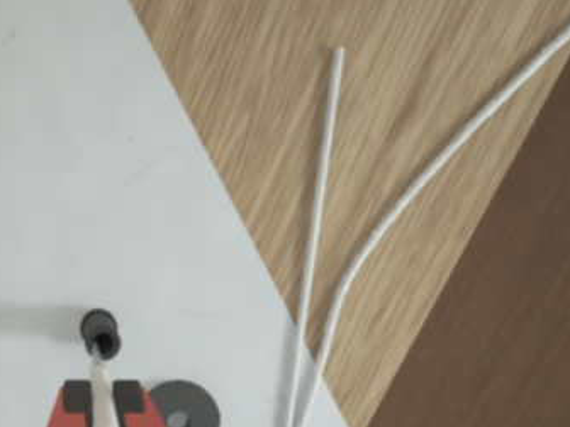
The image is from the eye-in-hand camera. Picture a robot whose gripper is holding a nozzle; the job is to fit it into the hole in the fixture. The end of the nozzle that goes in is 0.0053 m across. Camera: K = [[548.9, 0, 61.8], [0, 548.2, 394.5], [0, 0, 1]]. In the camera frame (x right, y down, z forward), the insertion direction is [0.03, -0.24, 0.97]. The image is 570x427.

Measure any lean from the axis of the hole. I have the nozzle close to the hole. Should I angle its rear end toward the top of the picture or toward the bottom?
Top

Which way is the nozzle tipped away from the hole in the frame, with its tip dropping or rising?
rising

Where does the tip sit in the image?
(94, 343)

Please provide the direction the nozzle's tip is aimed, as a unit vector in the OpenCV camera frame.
[0.03, -0.29, 0.96]

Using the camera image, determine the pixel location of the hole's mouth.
(103, 343)

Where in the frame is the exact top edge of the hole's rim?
(103, 332)

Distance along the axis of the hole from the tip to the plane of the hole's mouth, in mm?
Hard to tell from nearly end-on: probably 0 to 21 mm. A side view would settle it.

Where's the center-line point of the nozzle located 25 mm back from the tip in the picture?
(96, 357)

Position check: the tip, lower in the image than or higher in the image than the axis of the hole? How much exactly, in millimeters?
Higher, 0.5 mm

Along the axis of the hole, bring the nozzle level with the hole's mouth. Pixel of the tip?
(94, 342)

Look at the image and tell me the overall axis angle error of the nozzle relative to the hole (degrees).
3°
